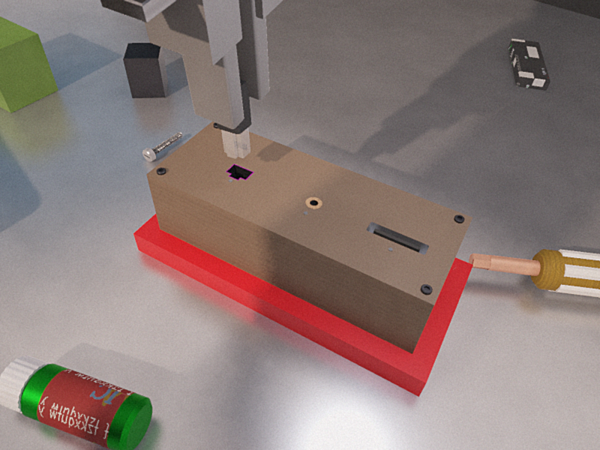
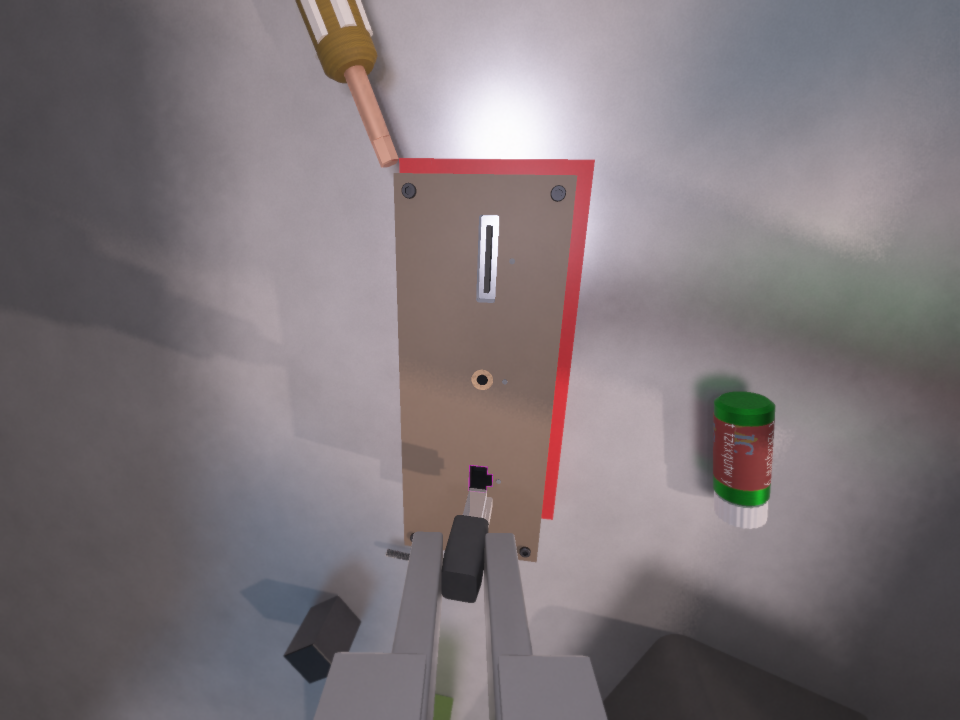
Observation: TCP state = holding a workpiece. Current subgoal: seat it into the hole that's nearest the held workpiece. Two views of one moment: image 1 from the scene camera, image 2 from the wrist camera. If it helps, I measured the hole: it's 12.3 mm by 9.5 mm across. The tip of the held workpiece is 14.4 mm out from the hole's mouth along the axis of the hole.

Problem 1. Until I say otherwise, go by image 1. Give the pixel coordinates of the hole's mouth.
(239, 172)
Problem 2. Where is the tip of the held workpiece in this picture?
(237, 152)
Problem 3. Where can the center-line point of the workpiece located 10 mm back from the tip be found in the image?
(235, 135)
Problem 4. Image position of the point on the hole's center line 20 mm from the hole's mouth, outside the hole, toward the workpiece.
(238, 141)
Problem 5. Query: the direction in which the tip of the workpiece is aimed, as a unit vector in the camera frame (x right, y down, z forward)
[0.01, 0.74, 0.67]
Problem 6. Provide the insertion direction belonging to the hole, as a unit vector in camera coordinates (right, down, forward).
[-0.04, 0.69, 0.73]
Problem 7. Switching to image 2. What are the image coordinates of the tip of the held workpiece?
(478, 500)
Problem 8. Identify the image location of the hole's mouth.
(478, 479)
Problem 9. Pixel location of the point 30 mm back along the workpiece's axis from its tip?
(463, 566)
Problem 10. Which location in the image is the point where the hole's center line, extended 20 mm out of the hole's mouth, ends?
(472, 510)
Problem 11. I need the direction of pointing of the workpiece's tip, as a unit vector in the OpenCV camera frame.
[0.18, -0.39, 0.90]
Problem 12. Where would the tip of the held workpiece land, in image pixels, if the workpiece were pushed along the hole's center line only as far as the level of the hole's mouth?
(482, 478)
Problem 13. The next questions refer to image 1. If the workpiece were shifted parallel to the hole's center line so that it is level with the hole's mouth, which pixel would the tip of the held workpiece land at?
(238, 174)
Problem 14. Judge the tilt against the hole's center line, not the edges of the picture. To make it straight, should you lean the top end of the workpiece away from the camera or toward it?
toward
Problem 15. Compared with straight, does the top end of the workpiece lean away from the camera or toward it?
away
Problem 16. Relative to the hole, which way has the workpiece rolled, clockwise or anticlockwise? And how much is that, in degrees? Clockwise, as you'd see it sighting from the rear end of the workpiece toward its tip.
Anticlockwise, 1°
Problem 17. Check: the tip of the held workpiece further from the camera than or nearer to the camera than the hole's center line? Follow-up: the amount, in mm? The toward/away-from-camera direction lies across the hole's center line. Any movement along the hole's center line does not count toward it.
Nearer, 1.7 mm
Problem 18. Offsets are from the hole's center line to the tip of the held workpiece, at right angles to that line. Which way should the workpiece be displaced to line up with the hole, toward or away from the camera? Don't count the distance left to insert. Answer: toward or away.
away
